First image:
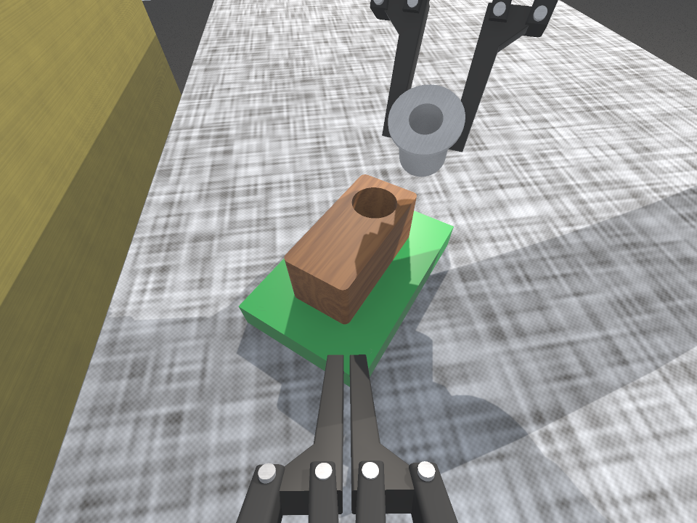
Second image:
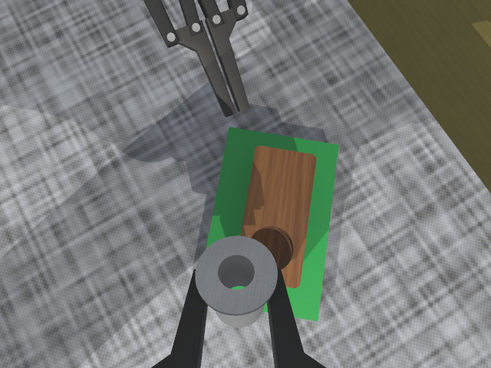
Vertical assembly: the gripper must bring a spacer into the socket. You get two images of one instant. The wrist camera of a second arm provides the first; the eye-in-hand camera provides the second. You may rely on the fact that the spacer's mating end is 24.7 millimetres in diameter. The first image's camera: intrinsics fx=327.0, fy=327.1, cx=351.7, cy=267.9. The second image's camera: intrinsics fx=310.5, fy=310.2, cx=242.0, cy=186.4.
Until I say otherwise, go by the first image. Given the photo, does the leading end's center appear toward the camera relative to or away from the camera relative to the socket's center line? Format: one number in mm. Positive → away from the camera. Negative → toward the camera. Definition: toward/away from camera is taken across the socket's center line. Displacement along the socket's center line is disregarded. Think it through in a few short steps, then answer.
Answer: Leading end at (422, 155), socket at (374, 202)
Gap along the axis ≈ 18.8 mm
Pushed straight in, it lands at (417, 183)
Its miss has a component of 23.1 px away from the camera
Scale that way ≈ 1.16 px/mm
Offset = 23.1 / 1.16 = 19.9 mm
Answer: 19.9
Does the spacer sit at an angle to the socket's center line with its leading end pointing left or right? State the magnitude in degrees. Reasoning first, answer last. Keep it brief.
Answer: Leading end at (422, 155)
30 mm back along its center line: (425, 122)
If it were straight, that would be at (432, 98)
The difference has a component of 5.1 px left
At about 2.22 px/mm, that's 5.1 / 2.22 = 2.3 mm
Its back end leans asin(2.3 / 30) = 4° that way, so its leading end points right
Answer: Right, 4°
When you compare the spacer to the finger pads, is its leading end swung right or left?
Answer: Left
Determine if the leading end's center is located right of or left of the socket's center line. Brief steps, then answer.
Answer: Leading end at (422, 155), socket at (374, 202)
Gap along the axis ≈ 18.8 mm
Pushed straight in, it lands at (417, 183)
Its miss has a component of 40.0 px right
Scale that way ≈ 1.77 px/mm
Offset = 40.0 / 1.77 = 22.6 mm
Answer: Right
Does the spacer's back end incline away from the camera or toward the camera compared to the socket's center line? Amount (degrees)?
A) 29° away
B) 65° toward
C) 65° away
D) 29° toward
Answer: D
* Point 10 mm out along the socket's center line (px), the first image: (375, 187)
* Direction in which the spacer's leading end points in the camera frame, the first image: [0.16, 0.15, 0.98]
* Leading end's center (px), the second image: (239, 300)
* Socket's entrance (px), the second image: (270, 248)
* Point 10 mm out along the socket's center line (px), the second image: (272, 249)
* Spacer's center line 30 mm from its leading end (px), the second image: (236, 274)
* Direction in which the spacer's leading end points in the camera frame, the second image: [0.03, 0.64, 0.77]
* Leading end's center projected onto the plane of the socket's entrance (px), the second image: (239, 294)
